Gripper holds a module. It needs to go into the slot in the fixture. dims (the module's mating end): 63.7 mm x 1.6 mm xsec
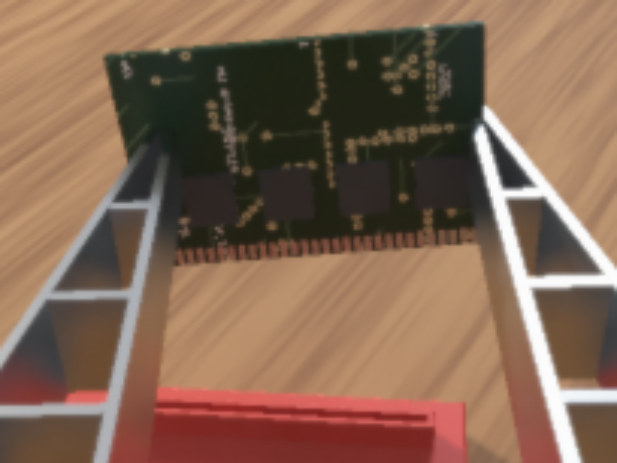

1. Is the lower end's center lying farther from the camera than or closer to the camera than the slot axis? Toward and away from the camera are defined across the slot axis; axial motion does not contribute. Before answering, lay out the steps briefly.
Lower end at (317, 253), slot at (264, 409)
Gap along the axis ≈ 28.7 mm
Pushed straight in, it lands at (321, 358)
Its miss has a component of 47.8 px farther from the camera
Scale that way ≈ 3.78 px/mm
Offset = 47.8 / 3.78 = 12.6 mm
=> farther

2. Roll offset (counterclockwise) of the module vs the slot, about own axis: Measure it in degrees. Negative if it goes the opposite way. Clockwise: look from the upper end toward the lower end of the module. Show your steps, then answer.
Across its lower end, its midline runs from (158, 265) to (478, 241)
Matched to the slot, that would run from (161, 254) to (479, 251)
So it's rolled about 6° counterclockwise
=> 6

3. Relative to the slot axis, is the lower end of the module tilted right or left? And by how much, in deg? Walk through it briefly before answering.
Lower end at (317, 253)
30 mm back along its center line: (301, 123)
If it were straight, that would be at (312, 123)
The difference has a component of 10.1 px left
At about 5.7 px/mm, that's 10.1 / 5.7 = 1.8 mm
Its upper end leans asin(1.8 / 30) = 3° that way, so its lower end points right
=> right, 3°
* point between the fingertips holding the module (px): (323, 141)
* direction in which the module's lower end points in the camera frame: [0.10, 0.82, 0.56]
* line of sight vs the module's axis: 49°
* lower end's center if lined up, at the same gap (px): (255, 303)
